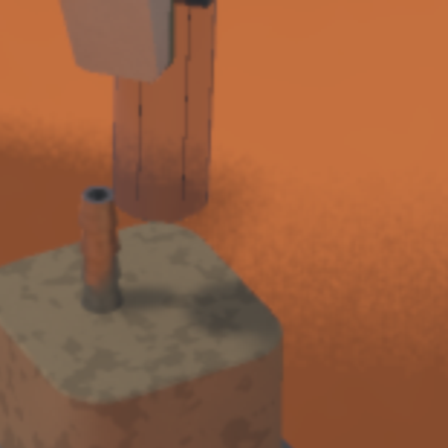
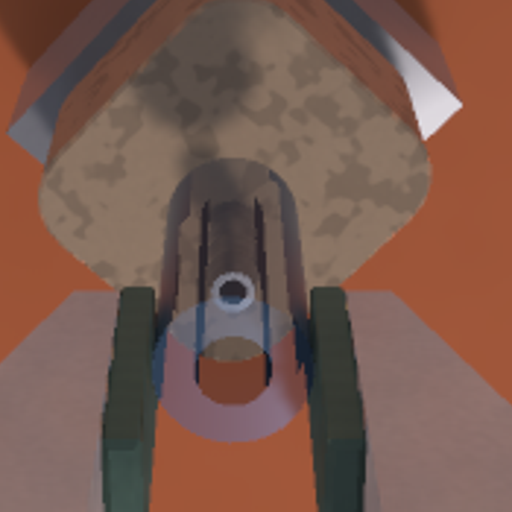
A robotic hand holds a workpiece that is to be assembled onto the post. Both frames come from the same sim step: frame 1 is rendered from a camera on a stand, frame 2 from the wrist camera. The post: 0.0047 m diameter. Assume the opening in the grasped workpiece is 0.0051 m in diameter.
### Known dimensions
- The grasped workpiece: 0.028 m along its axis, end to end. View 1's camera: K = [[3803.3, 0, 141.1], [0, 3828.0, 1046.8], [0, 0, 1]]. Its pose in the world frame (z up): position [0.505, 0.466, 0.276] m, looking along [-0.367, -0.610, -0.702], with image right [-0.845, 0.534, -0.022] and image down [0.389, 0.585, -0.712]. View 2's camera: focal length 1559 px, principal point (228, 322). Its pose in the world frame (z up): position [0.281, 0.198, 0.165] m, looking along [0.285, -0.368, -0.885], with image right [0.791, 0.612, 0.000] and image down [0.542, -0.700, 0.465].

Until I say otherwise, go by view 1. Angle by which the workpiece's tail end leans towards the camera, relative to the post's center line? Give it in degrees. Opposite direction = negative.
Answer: +1
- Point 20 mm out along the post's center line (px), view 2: (233, 414)
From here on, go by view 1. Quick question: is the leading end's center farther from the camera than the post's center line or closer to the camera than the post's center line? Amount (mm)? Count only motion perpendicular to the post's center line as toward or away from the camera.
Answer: Closer, 2.6 mm
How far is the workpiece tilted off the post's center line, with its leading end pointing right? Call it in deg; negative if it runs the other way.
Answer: -3
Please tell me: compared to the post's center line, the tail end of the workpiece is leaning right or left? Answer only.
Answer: Right
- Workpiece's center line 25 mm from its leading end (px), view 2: (232, 352)
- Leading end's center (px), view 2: (232, 218)
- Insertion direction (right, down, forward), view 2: [0.00, -0.47, 0.89]
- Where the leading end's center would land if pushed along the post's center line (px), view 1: (160, 205)
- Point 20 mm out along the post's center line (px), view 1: (92, 31)
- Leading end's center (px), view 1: (160, 196)
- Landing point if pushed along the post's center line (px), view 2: (232, 212)
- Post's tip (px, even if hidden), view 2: (233, 292)
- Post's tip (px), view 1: (98, 194)
